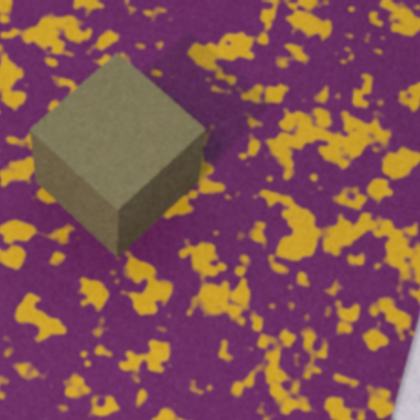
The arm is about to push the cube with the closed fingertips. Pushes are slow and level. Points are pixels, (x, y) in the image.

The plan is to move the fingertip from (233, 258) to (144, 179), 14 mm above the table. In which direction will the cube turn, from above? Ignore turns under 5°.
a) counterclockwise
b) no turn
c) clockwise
b
